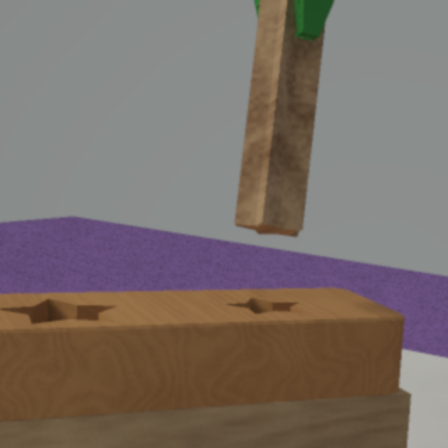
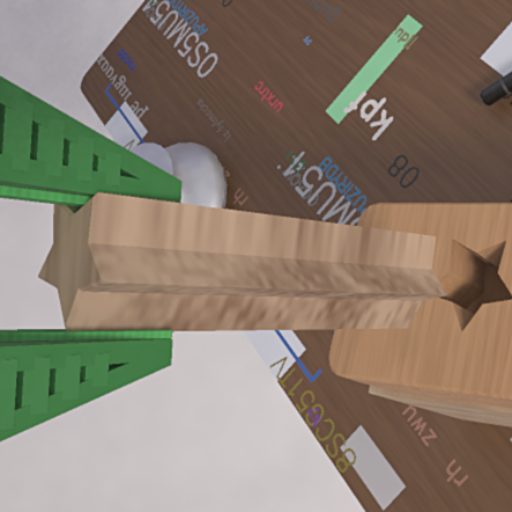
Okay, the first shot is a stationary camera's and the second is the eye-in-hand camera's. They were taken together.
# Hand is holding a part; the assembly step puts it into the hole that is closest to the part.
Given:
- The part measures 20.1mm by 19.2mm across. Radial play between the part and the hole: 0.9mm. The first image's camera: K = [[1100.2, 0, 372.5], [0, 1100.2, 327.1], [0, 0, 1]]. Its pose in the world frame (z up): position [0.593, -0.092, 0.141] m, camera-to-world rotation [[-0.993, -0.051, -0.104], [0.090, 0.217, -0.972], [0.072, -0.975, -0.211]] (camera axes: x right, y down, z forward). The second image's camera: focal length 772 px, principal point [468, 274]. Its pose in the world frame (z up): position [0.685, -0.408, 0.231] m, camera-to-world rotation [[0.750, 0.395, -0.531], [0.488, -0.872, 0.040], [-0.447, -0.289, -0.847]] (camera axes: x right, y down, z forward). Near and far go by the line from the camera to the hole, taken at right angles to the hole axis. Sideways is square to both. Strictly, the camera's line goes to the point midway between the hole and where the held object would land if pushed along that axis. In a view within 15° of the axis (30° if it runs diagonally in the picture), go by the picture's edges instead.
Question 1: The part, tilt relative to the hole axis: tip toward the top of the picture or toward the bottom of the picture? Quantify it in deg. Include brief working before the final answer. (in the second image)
Tip at [412, 277]
50 mm back along its center line: [200, 264]
If it were straight, that would be at [247, 184]
The difference has a component of 94.2 px toward the bottom of the picture
At about 6.43 px/mm, that's 94.2 / 6.43 = 14.7 mm
Its tail end leans asin(14.7 / 50) = 17° that way, so its tip points toward the top of the picture
Answer: Up, 17°
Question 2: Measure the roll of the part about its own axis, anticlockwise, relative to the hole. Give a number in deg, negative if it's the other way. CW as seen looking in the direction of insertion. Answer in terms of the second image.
-1
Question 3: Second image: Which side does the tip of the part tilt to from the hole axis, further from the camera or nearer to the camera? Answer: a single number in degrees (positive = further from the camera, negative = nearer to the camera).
-3
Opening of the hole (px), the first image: [266, 306]
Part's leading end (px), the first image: [270, 230]
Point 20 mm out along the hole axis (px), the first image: [270, 236]
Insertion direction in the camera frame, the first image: [-0.07, 0.97, 0.21]
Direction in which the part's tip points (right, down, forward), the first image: [-0.10, 0.99, -0.09]
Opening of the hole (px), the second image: [471, 280]
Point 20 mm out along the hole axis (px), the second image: [429, 253]
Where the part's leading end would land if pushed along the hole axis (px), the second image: [458, 303]
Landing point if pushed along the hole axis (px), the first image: [267, 302]
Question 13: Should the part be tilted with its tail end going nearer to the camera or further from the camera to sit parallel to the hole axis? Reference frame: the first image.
Nearer
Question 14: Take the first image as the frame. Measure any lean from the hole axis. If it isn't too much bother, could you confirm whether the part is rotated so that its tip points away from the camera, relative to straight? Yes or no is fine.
No
